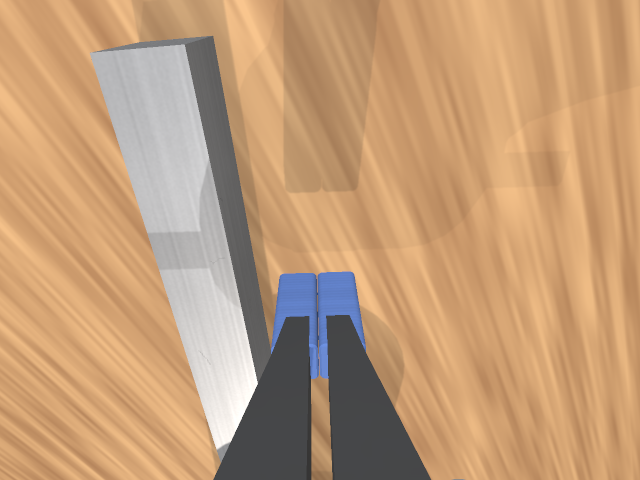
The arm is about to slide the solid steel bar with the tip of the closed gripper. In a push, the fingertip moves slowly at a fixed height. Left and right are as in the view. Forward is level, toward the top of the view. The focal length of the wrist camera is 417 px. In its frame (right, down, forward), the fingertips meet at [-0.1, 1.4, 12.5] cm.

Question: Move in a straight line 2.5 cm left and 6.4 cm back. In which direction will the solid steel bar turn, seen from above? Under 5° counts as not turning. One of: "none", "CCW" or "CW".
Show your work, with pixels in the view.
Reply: The push goes from [317, 287] to [252, 427].
In the view, it goes mostly down.
The center of mass is at [217, 284]. Projected to the push's height, it's at [213, 296].
The push's line passes right of the center of mass.
Pushing down, right of the center of mass, turns it clockwise.
Answer: CW
